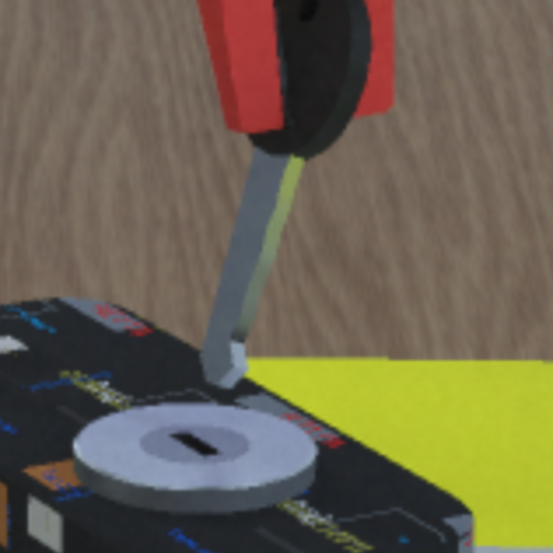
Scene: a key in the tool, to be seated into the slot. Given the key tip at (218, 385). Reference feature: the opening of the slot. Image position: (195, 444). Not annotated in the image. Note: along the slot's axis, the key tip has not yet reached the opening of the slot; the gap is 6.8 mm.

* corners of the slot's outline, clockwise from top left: (167, 435), (187, 431), (223, 453), (203, 457)
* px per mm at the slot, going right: 7.7
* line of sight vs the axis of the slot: 69.6°
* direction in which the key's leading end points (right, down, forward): [-0.26, 0.96, 0.10]
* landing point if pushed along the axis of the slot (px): (217, 434)
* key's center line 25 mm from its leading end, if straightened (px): (222, 200)
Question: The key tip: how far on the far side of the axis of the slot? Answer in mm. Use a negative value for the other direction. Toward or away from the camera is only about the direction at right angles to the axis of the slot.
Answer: 3.9
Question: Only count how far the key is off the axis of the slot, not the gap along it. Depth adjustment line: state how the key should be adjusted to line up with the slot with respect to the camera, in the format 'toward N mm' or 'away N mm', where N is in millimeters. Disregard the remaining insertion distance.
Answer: toward 3.9 mm
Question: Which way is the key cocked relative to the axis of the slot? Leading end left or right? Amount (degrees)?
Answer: 13.6° left
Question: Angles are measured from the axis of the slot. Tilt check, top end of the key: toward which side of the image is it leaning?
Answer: Right
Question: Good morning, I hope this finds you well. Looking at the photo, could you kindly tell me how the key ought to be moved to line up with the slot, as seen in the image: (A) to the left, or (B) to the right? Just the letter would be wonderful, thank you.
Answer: A
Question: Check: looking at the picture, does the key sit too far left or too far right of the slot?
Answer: Too far right
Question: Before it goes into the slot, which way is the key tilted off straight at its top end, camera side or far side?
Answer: Far side
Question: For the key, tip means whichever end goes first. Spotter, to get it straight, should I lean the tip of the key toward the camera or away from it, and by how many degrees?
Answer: Away from the camera, 16.3°
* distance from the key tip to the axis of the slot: 4.8 mm
